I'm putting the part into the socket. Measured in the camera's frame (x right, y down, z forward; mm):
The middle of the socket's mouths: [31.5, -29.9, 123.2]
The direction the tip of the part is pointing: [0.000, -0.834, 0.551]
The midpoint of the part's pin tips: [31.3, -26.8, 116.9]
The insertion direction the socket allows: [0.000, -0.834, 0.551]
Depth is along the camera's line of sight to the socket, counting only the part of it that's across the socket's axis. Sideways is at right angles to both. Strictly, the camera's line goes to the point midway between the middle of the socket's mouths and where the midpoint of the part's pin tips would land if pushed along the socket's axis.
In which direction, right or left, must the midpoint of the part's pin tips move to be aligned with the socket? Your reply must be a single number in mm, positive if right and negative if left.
-1.0
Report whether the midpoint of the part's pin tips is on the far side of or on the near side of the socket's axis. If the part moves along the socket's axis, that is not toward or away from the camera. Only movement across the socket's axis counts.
Near side
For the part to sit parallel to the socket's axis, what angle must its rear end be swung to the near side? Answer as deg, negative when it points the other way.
0
